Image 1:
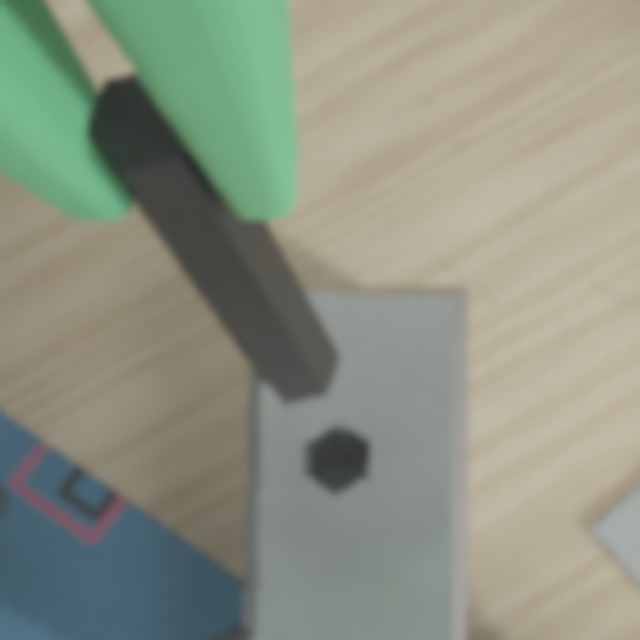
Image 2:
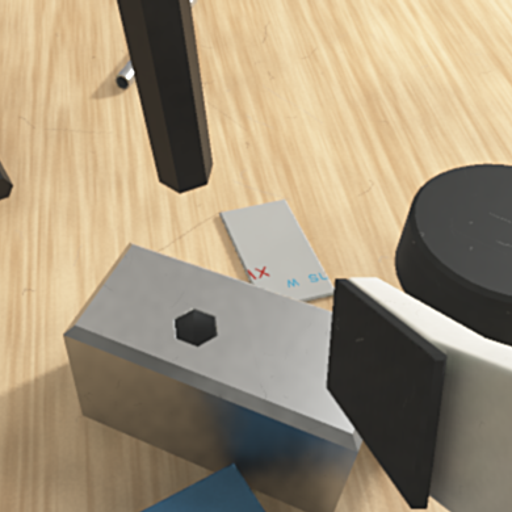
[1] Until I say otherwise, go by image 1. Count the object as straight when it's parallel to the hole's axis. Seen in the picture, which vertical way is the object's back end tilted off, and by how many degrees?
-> Up, 5°
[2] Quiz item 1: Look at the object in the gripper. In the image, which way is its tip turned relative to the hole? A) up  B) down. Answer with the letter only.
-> B
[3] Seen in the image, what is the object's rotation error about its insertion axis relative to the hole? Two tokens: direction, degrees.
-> clockwise 17
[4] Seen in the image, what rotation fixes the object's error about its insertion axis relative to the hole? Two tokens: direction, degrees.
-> anticlockwise 17
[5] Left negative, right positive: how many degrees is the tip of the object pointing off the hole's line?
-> 7°
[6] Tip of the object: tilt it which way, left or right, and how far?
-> 7° to the left
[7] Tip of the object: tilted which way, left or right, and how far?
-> 7° to the right
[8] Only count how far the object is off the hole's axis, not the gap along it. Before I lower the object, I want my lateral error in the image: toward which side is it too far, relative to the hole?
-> The left.
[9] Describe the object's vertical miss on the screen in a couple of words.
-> Too far up
